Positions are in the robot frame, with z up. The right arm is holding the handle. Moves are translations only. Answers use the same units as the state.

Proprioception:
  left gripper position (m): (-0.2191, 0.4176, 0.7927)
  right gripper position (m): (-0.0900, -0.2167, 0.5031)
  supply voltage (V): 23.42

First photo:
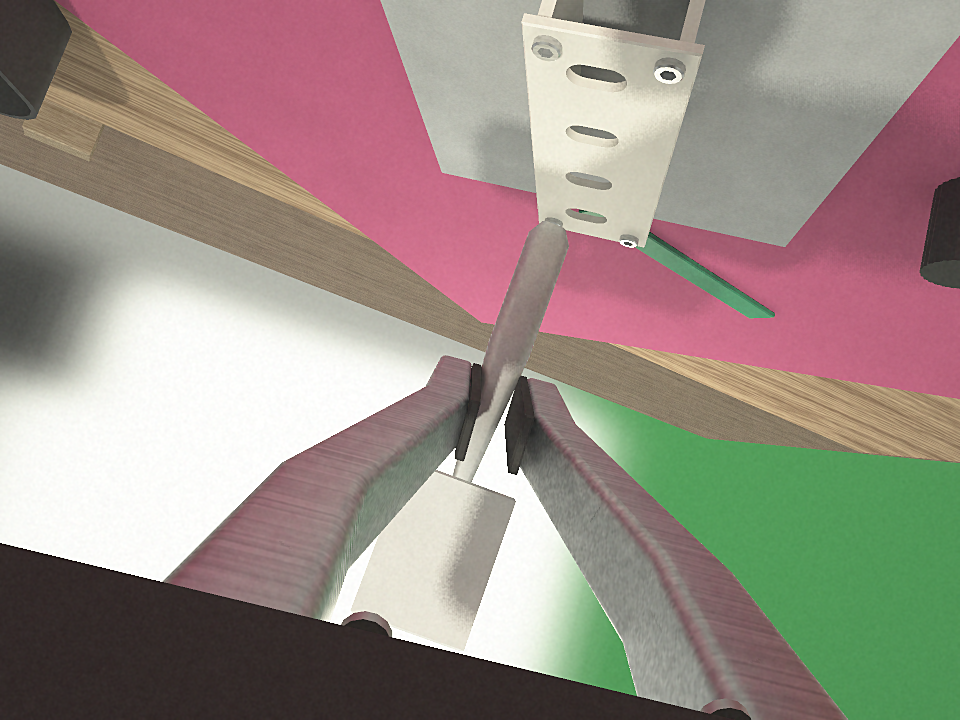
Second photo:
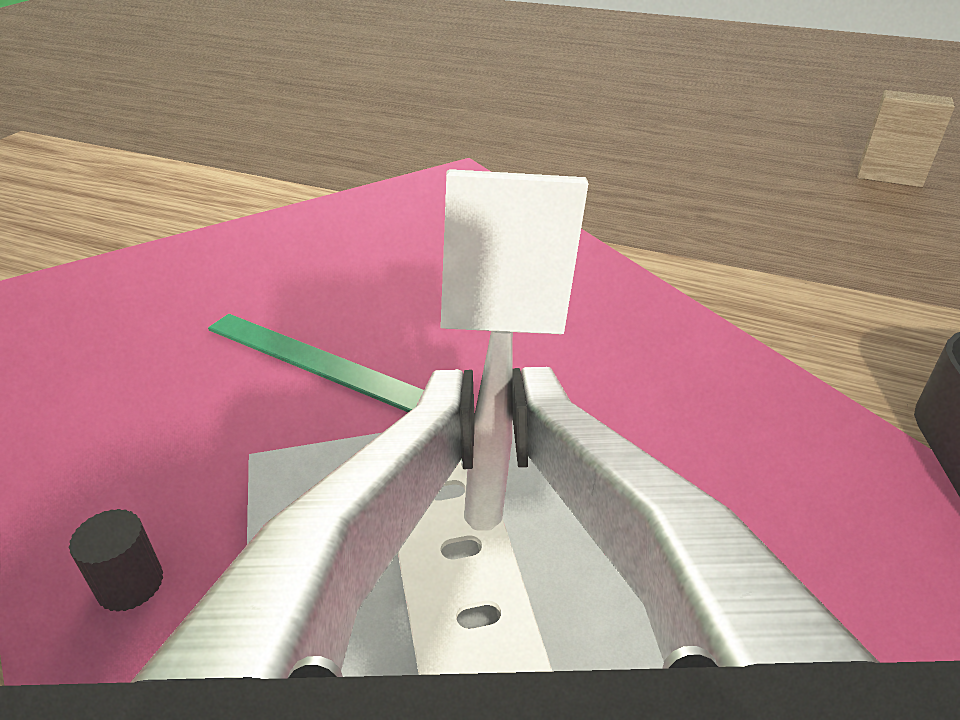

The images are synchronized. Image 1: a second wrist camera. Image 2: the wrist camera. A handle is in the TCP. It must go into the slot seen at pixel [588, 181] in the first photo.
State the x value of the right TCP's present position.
-0.0900
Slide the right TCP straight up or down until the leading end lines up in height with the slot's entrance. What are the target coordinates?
(-0.0900, -0.2167, 0.4845)
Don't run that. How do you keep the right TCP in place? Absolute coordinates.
(-0.0900, -0.2167, 0.5031)
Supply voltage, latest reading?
23.42 V
